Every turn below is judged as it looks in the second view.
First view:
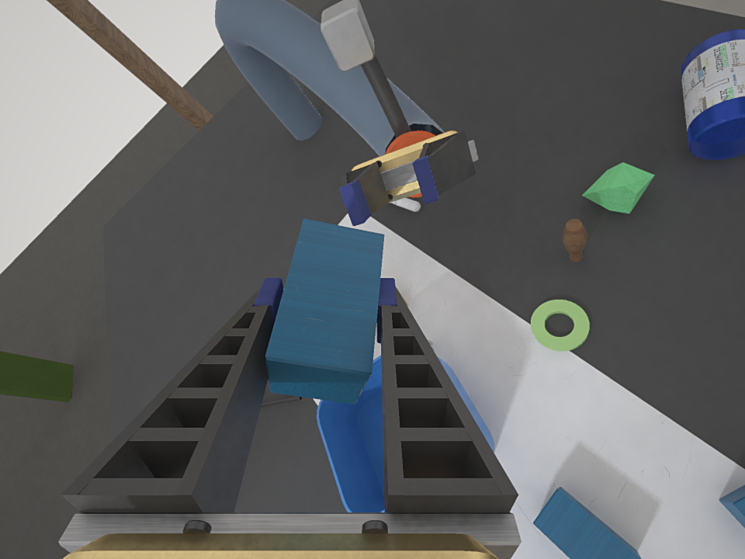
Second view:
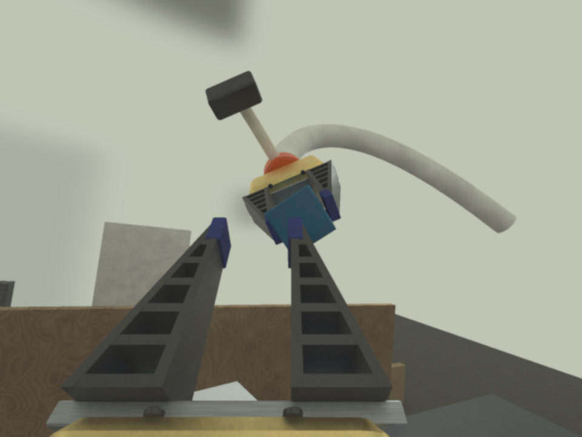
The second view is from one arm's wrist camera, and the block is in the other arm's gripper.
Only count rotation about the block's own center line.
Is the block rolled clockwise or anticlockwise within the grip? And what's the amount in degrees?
anticlockwise, 11 deg

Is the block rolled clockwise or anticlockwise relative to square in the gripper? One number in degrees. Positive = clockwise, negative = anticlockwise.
-11
